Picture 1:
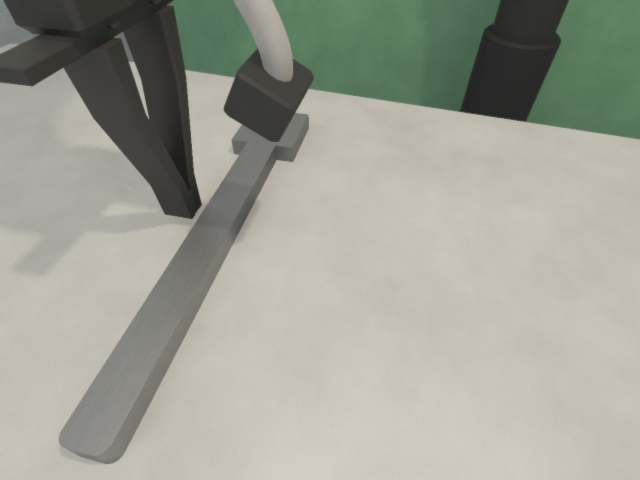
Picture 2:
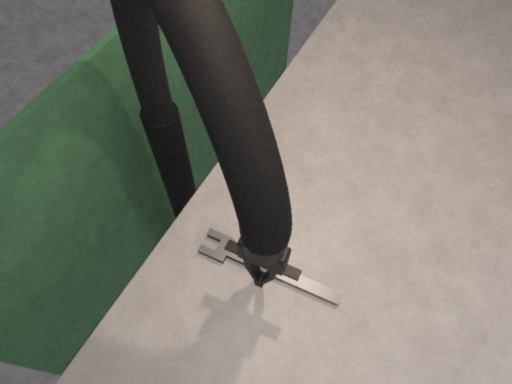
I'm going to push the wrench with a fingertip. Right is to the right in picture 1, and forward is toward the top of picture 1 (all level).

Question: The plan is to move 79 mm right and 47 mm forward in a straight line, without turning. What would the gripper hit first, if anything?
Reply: The wrench
